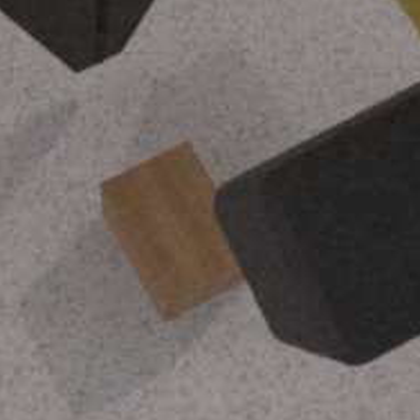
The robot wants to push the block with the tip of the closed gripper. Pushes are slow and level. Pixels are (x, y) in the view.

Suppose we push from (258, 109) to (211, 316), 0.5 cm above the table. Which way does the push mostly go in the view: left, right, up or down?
down

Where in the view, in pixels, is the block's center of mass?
(175, 233)

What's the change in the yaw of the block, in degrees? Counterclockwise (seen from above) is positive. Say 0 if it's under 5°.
-33
